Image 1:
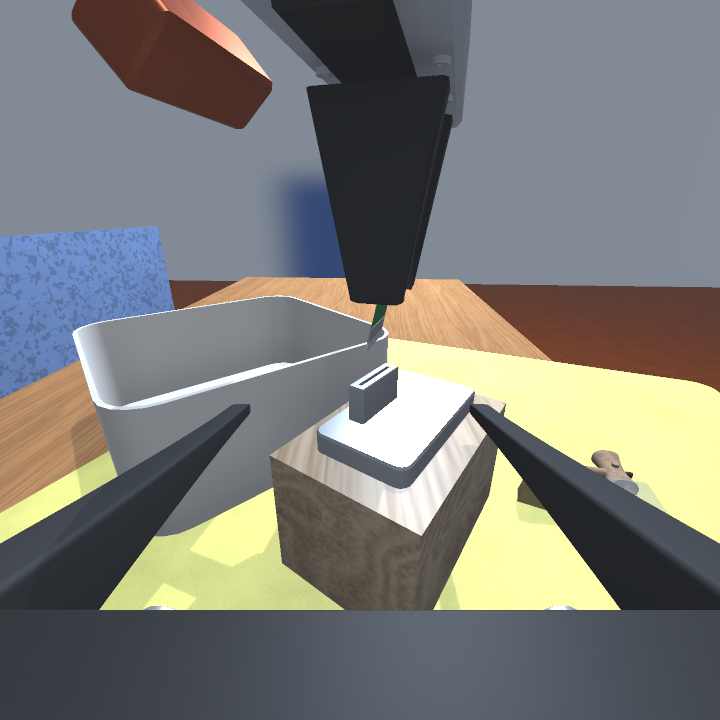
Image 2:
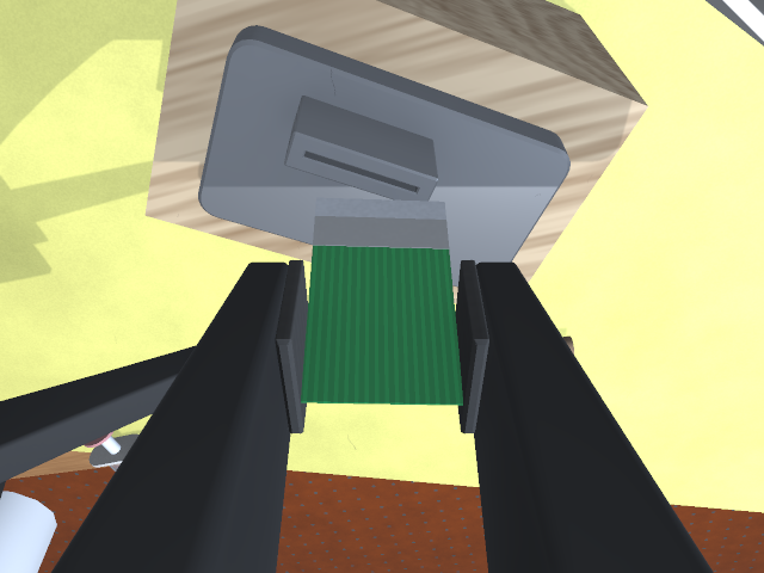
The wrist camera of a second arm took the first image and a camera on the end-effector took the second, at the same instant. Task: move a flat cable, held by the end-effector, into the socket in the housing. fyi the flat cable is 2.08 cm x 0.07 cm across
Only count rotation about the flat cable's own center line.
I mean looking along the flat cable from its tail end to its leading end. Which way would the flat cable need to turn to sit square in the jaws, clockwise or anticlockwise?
Anticlockwise
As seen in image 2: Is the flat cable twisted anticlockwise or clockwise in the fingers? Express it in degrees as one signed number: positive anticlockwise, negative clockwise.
-3
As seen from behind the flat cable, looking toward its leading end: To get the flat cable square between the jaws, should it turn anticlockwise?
Yes
